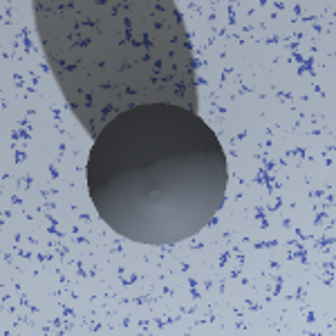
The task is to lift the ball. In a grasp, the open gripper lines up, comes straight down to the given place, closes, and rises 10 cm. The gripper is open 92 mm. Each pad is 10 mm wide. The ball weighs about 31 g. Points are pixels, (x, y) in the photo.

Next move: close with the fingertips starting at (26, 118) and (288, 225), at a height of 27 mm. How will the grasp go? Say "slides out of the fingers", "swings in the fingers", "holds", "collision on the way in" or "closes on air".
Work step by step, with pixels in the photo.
Way in: clear.
The fingers overlap it by 19 mm from their tips.
Width at the pads: 45 mm
Once gripped, the pads press on it about 10° from head-on.
Weight: about 31 g
Center of mass: (157, 173), 2 mm horizontally from the middle of where it's gripped
The pads can hold that.
Answer: holds
